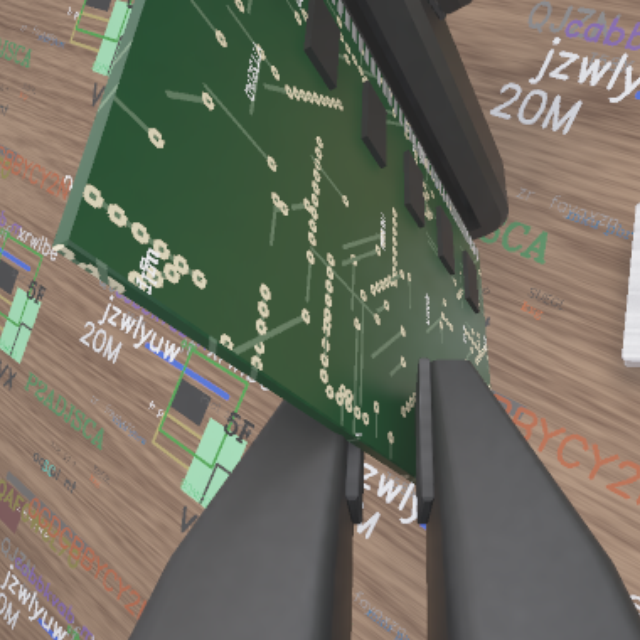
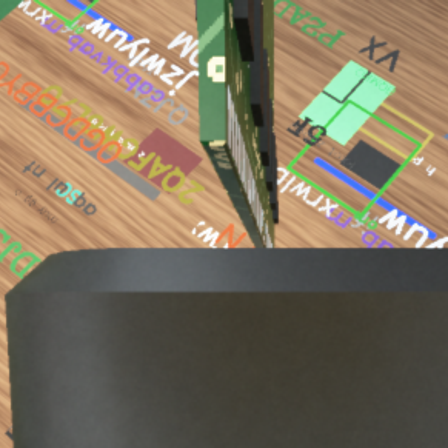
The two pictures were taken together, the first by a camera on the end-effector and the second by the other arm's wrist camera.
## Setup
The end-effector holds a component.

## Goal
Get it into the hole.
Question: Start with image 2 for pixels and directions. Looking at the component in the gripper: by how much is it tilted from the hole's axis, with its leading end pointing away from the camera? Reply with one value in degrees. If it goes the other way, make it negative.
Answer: 0
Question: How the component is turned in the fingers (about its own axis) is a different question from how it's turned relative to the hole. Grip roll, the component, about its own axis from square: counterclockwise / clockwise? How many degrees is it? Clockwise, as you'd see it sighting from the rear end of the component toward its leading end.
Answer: 27° counterclockwise
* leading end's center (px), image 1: [391, 100]
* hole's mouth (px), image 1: [391, 70]
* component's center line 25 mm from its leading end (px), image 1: [391, 208]
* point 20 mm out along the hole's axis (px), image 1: [391, 148]
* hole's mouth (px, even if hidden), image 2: [257, 297]
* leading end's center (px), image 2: [259, 246]
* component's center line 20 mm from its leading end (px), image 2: [258, 103]
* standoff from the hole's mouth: 7.3 mm
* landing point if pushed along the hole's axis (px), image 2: [259, 297]
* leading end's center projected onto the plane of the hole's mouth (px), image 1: [391, 73]
